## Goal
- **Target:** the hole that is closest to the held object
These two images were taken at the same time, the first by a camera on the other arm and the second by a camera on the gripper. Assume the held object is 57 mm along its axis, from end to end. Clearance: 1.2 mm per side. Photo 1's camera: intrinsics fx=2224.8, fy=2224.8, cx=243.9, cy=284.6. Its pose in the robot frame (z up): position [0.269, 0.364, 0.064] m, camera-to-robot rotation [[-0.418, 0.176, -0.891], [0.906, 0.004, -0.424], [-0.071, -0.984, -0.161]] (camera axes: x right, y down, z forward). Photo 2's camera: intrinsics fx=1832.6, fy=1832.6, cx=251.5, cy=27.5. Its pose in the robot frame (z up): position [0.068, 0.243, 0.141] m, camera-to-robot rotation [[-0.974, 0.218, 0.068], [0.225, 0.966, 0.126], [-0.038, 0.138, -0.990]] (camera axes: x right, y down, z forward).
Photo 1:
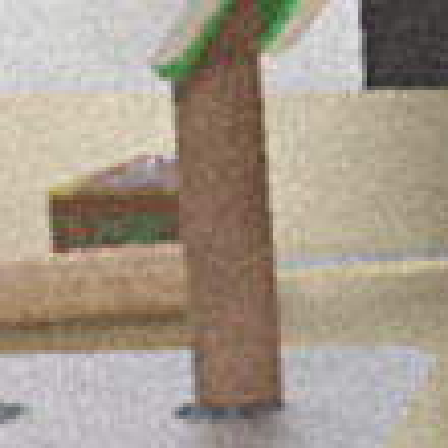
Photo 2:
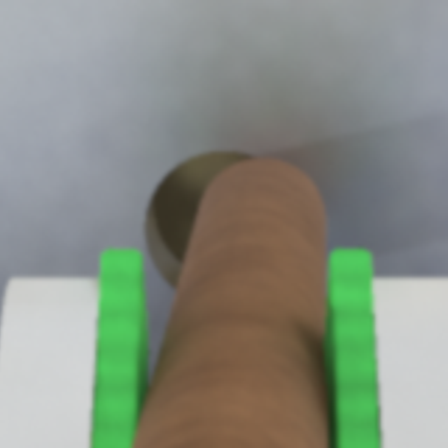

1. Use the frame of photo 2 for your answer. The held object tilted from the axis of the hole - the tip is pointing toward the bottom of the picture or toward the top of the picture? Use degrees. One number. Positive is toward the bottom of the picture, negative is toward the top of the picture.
0

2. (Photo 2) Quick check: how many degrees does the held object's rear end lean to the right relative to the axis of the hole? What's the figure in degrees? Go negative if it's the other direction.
0

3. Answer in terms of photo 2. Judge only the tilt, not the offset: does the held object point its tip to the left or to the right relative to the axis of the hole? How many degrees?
0 degrees

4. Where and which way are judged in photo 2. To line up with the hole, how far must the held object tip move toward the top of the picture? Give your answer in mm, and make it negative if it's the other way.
-0.8

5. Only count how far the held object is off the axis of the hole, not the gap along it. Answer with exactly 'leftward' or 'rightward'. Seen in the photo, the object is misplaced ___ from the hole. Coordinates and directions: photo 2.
rightward

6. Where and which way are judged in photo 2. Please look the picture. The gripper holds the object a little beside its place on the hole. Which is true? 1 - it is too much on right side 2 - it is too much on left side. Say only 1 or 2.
1
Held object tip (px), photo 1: [239, 400]
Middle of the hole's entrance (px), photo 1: [229, 408]
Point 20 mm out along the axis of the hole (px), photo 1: [214, 202]
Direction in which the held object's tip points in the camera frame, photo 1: [0.07, 0.98, 0.16]
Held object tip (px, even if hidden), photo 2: [262, 218]
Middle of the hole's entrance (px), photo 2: [224, 229]
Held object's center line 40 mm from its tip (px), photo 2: [235, 422]
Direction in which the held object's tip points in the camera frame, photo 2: [0.04, -0.14, 0.99]
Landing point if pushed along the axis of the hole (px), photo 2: [262, 217]
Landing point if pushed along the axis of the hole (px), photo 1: [239, 402]

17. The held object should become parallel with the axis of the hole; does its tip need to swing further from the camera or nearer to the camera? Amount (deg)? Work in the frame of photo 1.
0 degrees
